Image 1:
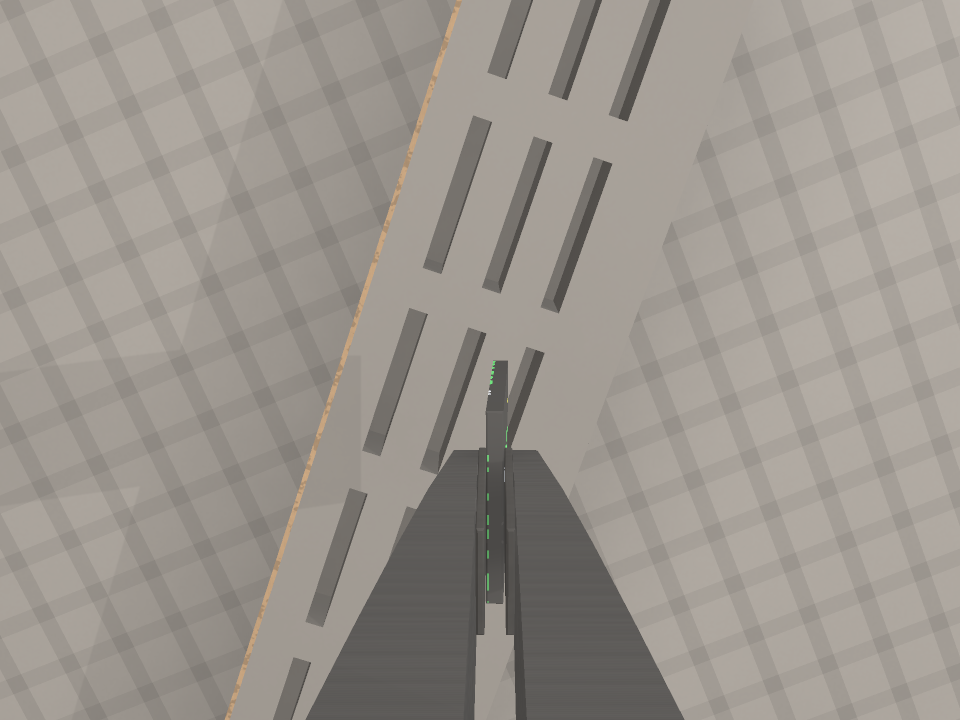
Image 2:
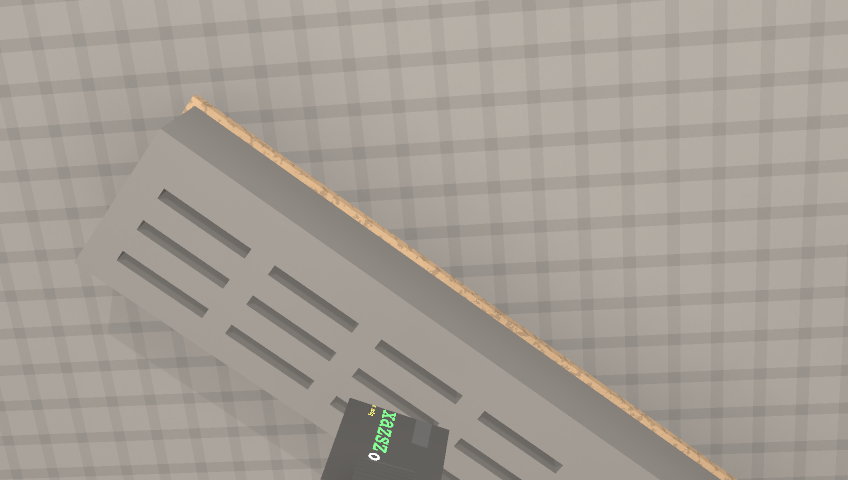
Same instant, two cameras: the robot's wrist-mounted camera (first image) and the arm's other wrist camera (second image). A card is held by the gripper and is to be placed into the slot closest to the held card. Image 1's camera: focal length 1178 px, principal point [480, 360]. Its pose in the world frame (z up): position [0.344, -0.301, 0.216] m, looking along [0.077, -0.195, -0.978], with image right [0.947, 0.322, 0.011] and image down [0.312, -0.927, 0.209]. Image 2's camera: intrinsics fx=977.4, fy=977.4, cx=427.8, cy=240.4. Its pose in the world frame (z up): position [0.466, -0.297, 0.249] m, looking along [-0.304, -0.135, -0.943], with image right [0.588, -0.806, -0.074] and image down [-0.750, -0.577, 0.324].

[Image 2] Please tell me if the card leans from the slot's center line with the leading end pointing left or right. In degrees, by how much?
Right, 2°
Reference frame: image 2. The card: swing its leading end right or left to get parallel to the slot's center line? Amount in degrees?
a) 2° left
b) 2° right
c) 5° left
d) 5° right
a
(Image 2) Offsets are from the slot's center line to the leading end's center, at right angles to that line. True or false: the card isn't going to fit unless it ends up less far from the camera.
True
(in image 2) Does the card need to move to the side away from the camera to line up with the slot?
No
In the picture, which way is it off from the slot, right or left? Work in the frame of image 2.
left
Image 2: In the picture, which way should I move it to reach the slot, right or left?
right
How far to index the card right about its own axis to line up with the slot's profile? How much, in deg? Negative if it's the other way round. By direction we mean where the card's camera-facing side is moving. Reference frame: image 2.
19
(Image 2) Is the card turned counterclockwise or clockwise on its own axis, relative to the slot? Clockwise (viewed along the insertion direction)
Counterclockwise
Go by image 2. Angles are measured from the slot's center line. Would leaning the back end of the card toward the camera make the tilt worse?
No
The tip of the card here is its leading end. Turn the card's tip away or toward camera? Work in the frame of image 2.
away
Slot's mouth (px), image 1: [510, 420]
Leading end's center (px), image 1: [500, 440]
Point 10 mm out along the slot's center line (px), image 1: [512, 437]
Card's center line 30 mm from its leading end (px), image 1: [495, 504]
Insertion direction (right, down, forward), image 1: [-0.01, -0.21, 0.98]
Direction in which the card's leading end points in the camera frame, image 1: [0.04, -0.19, 0.98]
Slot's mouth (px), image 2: [418, 372]
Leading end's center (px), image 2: [398, 417]
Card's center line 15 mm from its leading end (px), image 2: [388, 453]
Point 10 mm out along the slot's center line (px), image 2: [415, 391]
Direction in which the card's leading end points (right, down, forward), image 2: [0.11, -0.36, 0.93]
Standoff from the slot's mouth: 20 mm
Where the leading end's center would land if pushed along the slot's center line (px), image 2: [406, 376]
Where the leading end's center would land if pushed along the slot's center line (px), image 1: [497, 406]
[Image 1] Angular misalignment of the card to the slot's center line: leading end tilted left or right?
Right
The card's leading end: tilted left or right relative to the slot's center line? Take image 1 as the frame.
Right
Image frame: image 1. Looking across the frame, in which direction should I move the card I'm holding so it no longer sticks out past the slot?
To the right.
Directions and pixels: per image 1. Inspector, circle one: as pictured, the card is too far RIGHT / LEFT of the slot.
Left
